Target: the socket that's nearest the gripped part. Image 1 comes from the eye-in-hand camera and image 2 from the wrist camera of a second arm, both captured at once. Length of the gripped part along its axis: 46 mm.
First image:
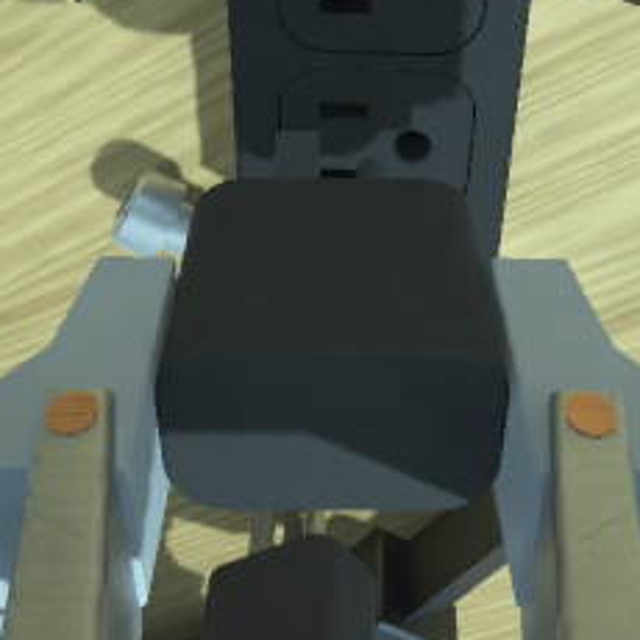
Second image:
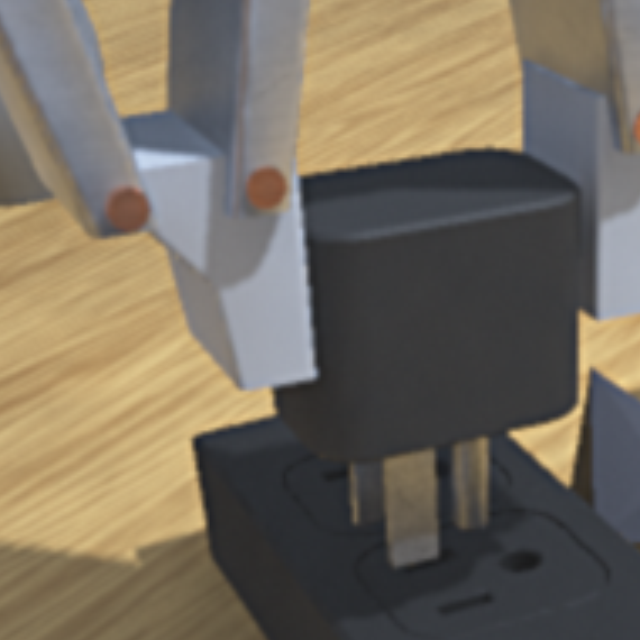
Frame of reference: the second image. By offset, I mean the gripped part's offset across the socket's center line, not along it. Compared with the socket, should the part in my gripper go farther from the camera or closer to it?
It should go farther from the camera.

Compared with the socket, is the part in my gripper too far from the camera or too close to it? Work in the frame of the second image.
It's too close to the camera.

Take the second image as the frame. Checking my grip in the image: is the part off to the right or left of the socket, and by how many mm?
Left, 6 mm

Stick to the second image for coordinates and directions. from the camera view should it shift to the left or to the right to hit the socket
to the right

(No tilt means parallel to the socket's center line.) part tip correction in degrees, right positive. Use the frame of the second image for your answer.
2

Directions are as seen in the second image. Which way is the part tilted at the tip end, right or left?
Left

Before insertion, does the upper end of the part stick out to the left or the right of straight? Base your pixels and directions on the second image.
right
